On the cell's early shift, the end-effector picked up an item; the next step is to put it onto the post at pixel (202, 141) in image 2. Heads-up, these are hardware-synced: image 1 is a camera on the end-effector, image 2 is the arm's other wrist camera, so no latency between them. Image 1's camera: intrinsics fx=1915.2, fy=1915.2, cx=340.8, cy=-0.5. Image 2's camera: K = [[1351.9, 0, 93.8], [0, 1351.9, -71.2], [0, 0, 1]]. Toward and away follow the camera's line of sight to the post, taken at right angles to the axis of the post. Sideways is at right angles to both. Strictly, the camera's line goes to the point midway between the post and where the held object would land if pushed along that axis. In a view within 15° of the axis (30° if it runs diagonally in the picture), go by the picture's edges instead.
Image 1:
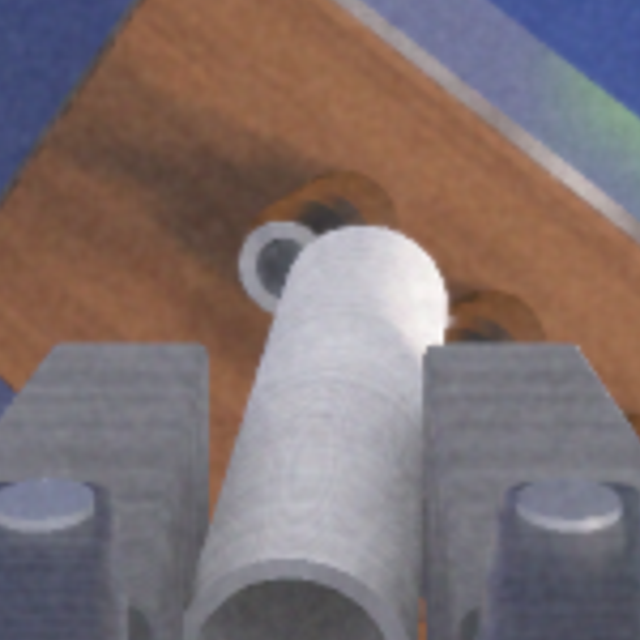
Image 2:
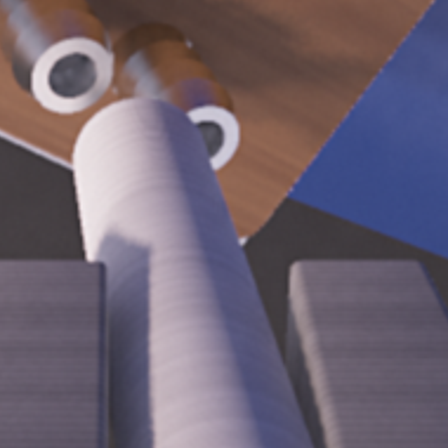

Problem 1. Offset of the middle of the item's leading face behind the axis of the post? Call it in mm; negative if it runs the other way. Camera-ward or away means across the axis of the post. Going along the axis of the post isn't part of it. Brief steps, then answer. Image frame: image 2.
Image 2: leading end at (139, 157), post at (202, 141)
Image 1: leading end at (364, 301), post at (285, 268)
Let g be the gap along the axis, d the offset away from image 2's camera, and s the offset to the right in image 2
s ≈ -5.8 mm
In image 2 it looks -2.1 mm out along the axis: 0.63 g + 0.78 d + 0.03 s = -2.1
In image 1 it looks 5.5 mm across the axis (down is positive): -0.99 d - 0.16 s = 5.5
Solving: g = 2.7 mm, d = -4.6 mm
So: -4.6
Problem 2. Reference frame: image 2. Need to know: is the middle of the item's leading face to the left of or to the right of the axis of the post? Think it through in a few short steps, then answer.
Leading end at (139, 157), post at (202, 141)
Gap along the axis ≈ 2.8 mm
Pushed straight on, it lands at (130, 141)
Its miss has a component of 60.3 px to the left
Scale that way ≈ 10.38 px/mm
Offset = 60.3 / 10.38 = 5.8 mm
So: Left
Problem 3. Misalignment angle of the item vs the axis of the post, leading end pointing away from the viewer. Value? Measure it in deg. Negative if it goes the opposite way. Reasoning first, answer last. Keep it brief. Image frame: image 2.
Leading end at (139, 157)
30 mm back along its center line: (186, 344)
If it were straight, that would be at (268, 373)
The difference has a component of 60.3 px toward the viewer
At about 9.83 px/mm, that's 60.3 / 9.83 = 6.1 mm
Its back end leans asin(6.1 / 30) = 12° that way, so its leading end points away from the viewer
So: +12
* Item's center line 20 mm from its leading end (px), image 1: (342, 414)
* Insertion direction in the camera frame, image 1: [0.29, -0.10, 0.95]
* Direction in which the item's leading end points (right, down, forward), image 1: [0.09, -0.22, 0.97]
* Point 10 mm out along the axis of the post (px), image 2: (241, 199)
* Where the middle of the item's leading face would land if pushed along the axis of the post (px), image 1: (374, 292)
